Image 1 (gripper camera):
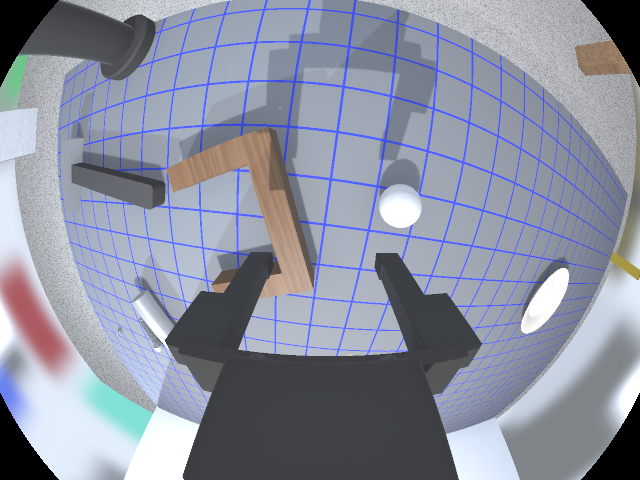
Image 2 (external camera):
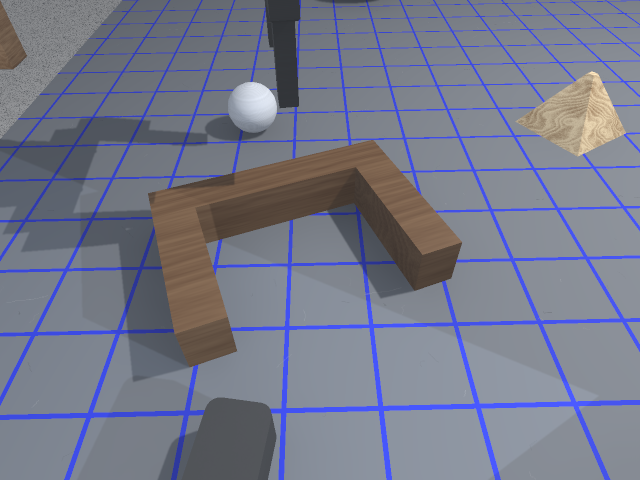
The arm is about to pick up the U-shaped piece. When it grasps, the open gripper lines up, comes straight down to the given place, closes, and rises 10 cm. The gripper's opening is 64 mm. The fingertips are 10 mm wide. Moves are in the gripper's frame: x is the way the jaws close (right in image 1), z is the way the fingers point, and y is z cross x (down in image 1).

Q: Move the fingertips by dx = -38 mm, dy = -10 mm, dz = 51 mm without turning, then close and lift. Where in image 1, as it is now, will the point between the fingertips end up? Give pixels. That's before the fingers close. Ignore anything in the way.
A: [278, 220]

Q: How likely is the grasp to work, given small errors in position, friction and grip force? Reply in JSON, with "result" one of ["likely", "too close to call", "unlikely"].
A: {"result": "too close to call"}

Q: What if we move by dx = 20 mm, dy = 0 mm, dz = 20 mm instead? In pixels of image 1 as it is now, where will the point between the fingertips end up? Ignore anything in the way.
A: [353, 247]

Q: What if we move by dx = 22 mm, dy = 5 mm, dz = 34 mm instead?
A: [352, 246]

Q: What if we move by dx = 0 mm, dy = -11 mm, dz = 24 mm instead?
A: [324, 230]

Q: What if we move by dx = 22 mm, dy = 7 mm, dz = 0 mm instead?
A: [358, 269]

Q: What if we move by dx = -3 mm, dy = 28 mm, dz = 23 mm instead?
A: [320, 278]

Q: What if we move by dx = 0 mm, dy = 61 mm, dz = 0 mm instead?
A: [323, 330]

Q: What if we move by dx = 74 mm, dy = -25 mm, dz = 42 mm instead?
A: [417, 207]

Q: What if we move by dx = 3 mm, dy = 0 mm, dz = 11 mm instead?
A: [328, 252]
